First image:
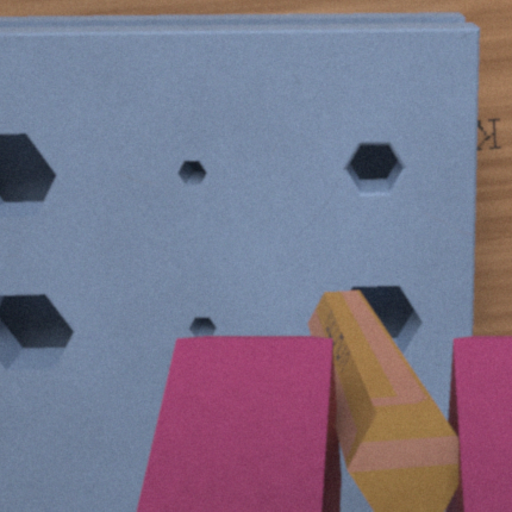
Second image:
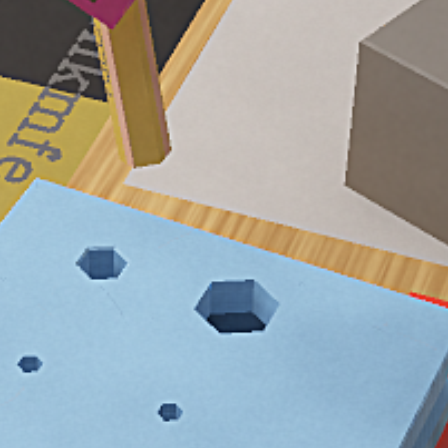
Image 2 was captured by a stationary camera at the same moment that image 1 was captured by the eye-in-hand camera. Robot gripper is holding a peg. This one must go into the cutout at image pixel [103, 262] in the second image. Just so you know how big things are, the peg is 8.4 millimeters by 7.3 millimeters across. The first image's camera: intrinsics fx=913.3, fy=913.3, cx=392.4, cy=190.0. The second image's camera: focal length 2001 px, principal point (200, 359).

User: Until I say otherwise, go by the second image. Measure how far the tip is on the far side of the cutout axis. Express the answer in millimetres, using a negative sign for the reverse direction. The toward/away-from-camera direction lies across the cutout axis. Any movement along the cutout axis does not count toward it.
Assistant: -9.0
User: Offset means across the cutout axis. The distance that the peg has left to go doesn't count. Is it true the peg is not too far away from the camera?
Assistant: Yes
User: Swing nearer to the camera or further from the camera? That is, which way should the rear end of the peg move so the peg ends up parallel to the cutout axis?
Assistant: nearer
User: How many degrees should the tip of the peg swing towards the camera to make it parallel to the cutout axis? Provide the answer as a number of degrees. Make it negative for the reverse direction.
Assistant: -10.6
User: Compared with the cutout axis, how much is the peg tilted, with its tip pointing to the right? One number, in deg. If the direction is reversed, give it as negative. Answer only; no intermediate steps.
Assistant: 9.6
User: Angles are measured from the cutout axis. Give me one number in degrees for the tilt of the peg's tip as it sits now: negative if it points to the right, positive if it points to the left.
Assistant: -9.6°
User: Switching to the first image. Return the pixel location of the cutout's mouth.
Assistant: (374, 169)
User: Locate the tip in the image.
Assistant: (342, 321)
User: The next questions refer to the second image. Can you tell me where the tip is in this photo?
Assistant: (145, 154)
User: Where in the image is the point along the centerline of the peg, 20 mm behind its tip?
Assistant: (124, 41)
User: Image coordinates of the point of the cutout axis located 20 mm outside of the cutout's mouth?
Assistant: (102, 174)
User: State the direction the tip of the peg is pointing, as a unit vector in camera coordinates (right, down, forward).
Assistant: [0.14, 0.81, 0.57]
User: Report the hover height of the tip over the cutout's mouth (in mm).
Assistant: 31.7 mm
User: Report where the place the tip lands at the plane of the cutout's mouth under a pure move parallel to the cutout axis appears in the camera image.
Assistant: (144, 298)
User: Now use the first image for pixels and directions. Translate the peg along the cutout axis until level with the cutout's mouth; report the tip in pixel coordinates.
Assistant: (342, 234)
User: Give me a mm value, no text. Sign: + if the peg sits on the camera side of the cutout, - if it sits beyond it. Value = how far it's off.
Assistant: -10.0
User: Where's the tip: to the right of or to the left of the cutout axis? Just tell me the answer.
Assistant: left
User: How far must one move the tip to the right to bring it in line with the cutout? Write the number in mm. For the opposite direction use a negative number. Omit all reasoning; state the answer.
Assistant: 5.6
